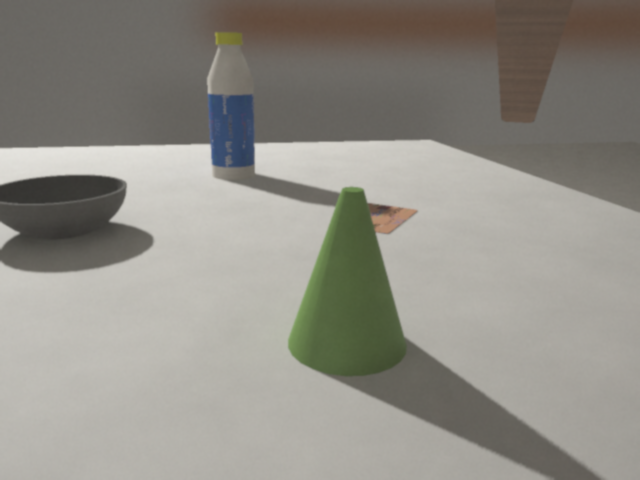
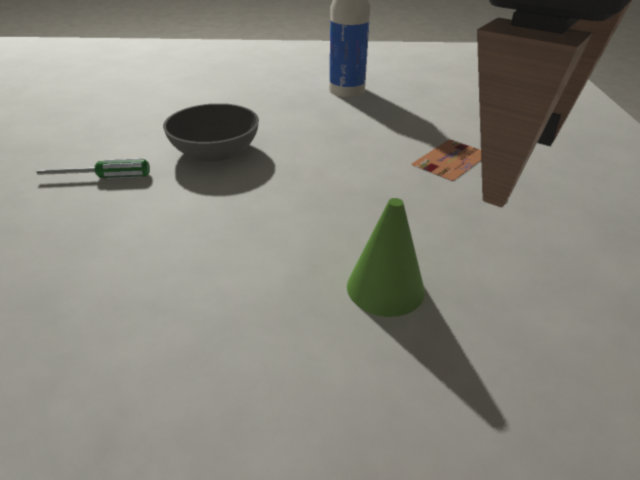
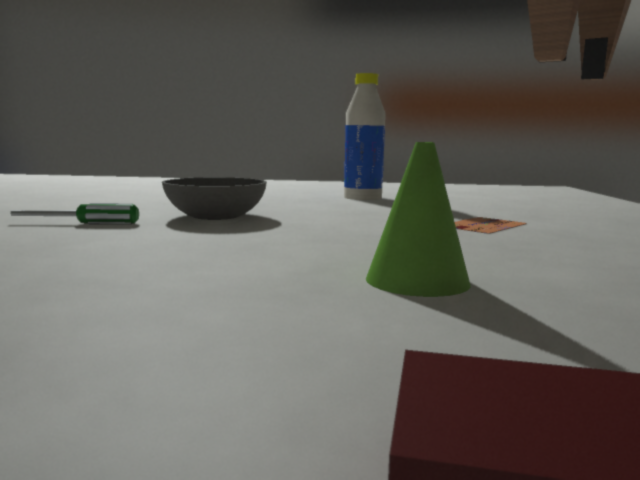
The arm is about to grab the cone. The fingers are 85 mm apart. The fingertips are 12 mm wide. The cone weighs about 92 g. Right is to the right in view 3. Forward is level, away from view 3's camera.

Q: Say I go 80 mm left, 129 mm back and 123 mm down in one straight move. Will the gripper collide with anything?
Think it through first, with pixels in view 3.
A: Path of the gripper's tip: (574, 71) to (474, 414)
Height above the table: 121 mm to -2 mm
After 164 mm, a finger hits the block at (460, 356).
Answer: Yes.
